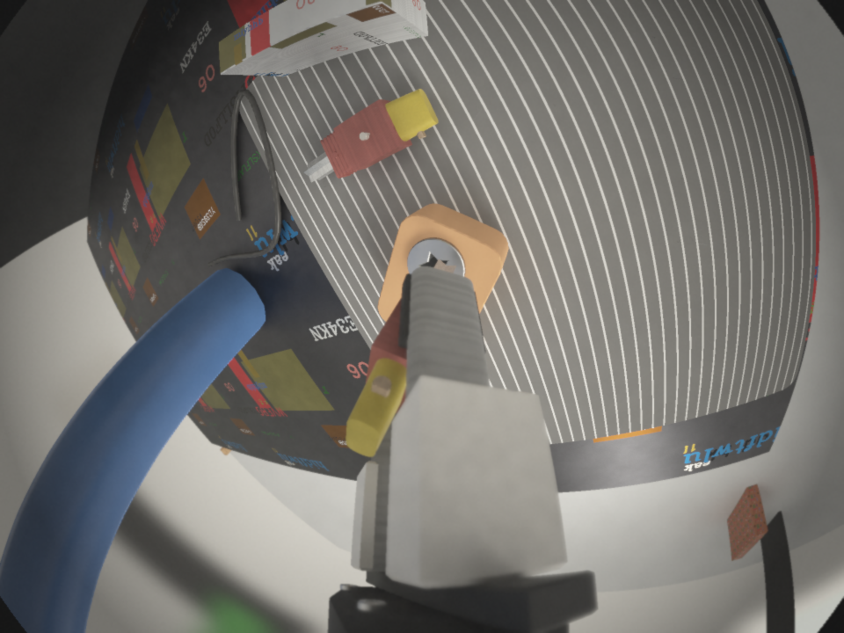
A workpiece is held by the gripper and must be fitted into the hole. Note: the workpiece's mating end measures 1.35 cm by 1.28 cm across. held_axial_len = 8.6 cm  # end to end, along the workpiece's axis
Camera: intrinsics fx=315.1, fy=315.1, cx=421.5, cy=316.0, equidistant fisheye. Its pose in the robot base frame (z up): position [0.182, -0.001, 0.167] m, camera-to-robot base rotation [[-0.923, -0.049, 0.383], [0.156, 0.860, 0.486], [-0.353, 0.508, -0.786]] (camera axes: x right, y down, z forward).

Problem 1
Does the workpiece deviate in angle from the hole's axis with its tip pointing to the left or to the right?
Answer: left
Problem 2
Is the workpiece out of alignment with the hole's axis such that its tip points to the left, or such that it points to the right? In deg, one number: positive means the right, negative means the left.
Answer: -3
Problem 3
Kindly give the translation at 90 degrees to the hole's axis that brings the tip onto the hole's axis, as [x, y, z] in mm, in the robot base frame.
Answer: [9.3, 3.0, 0.0]
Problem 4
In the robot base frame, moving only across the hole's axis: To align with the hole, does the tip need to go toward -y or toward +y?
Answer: +y
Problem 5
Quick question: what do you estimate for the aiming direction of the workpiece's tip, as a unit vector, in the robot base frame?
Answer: [0.03, -0.12, -0.99]
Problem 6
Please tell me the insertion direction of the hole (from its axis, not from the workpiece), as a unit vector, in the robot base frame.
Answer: [0.00, 0.00, -1.00]
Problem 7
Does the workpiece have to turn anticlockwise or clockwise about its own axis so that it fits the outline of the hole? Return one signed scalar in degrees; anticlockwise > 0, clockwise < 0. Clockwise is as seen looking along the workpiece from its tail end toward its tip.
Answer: -2
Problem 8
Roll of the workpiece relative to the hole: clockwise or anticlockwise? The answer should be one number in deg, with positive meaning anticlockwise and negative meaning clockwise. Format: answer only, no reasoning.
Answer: 2
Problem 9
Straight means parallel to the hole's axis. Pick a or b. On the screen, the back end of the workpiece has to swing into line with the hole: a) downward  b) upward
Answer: b
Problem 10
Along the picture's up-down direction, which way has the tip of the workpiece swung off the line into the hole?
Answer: Upward
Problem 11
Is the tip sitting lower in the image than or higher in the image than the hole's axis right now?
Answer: higher
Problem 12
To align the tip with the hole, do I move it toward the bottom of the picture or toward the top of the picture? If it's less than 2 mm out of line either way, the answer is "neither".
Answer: down
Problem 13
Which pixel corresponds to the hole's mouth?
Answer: (434, 268)
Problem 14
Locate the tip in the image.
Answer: (444, 272)
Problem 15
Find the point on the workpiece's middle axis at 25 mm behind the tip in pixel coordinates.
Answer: (428, 304)
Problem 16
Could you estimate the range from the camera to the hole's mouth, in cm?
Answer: 15.7 cm
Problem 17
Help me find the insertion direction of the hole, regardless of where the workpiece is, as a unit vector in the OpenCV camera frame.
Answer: [0.35, -0.51, 0.79]
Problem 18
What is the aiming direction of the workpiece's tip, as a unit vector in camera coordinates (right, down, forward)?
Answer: [0.30, -0.61, 0.74]
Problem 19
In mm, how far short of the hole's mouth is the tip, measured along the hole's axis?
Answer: 12 mm
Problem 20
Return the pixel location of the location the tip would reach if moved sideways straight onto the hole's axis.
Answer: (426, 278)
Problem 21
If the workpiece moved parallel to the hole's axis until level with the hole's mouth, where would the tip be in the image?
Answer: (451, 262)
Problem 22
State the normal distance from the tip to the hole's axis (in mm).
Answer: 10
